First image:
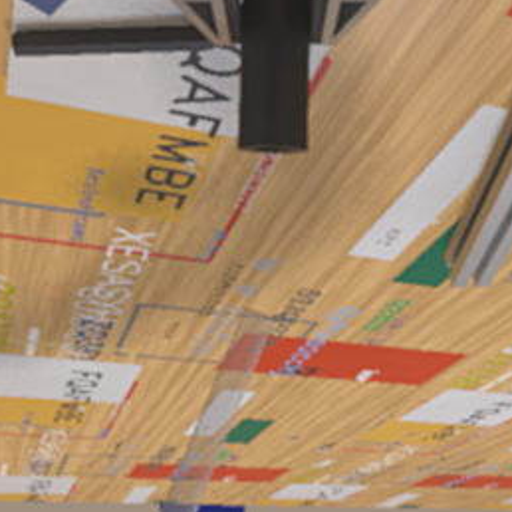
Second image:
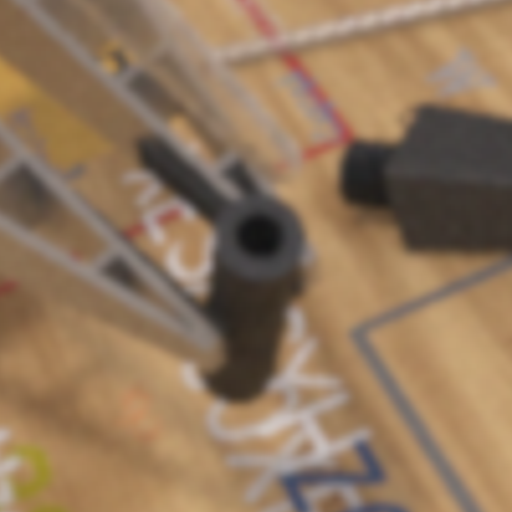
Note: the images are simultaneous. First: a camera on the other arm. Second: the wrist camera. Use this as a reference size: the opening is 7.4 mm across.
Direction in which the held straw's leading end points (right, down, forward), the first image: [0.38, -0.92, 0.10]
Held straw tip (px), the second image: (279, 162)
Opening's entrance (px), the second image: (259, 235)
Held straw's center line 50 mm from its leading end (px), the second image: (189, 69)

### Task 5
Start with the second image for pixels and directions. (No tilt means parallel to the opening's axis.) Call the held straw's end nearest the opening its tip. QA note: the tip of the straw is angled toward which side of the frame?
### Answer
Right

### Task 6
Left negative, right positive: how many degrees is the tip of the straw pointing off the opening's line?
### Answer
12°
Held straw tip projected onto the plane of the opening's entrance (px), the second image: (262, 255)

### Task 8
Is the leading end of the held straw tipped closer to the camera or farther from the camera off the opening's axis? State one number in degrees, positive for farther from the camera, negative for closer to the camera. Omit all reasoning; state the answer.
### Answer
17

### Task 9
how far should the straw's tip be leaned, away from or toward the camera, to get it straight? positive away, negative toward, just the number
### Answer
-17°
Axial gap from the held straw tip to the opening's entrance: 31 mm
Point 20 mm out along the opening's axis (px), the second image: (270, 177)
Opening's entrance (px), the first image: (272, 150)

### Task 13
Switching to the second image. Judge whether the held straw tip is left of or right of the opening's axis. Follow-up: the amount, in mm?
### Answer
Right, 1 mm
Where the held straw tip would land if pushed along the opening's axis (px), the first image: (263, 151)
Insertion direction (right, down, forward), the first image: [0.02, -0.99, 0.11]
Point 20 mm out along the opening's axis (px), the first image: (270, 256)
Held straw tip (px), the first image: (258, 314)
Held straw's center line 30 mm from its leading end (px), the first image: (196, 466)
